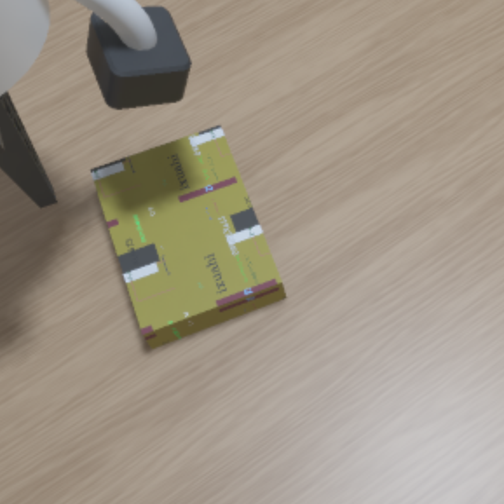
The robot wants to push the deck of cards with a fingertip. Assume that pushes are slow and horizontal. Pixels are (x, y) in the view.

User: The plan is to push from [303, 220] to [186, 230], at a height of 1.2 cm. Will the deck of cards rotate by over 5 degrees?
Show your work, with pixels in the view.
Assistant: In the view, it goes mostly left.
The center of mass is at [187, 233].
The push's line passes through the center of mass.
Pushing left, through the center of mass, slides it with almost no turn.
Answer: No
